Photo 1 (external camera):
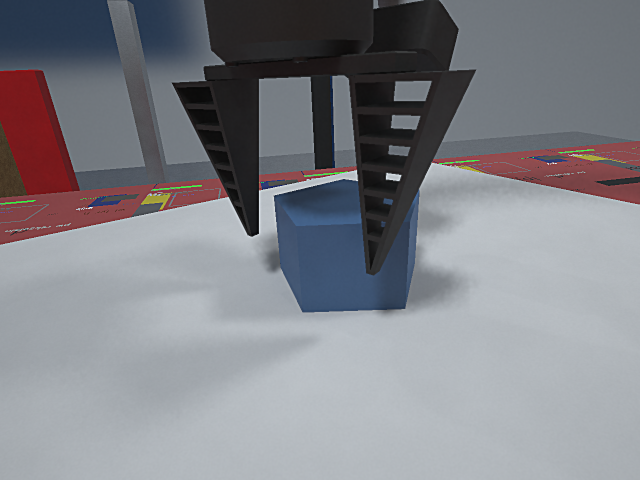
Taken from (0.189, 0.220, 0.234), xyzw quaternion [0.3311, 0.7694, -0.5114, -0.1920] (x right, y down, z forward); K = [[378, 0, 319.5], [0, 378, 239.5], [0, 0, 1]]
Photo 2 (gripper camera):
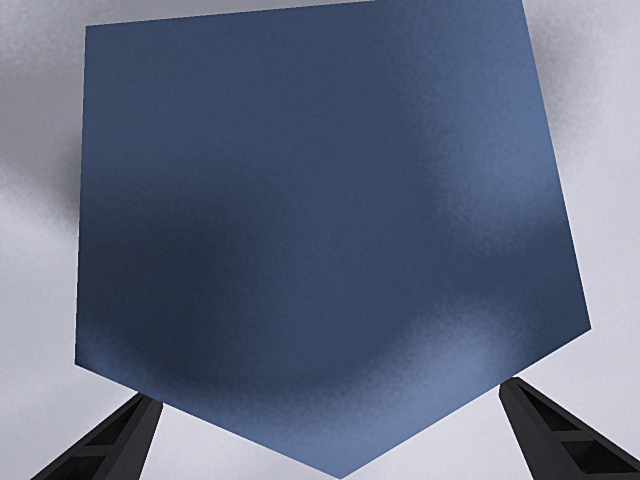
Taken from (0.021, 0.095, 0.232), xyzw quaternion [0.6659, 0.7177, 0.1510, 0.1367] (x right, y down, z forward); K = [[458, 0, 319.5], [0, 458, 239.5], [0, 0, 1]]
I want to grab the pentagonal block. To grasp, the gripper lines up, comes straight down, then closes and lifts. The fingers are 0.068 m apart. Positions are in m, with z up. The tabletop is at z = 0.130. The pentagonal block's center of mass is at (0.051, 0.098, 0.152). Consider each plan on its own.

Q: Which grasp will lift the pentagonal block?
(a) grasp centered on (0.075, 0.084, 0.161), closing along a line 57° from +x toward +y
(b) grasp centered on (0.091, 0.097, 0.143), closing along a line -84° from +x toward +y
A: (a)
